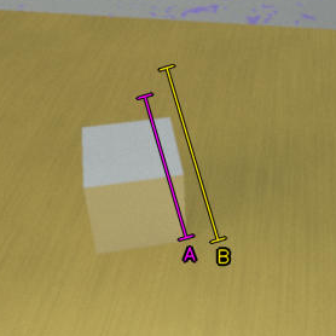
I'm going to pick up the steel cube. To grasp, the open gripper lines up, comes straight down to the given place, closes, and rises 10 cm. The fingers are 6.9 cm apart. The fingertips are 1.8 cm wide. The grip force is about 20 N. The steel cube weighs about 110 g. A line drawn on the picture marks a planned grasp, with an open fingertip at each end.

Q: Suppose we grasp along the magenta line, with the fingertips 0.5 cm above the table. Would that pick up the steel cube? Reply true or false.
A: true
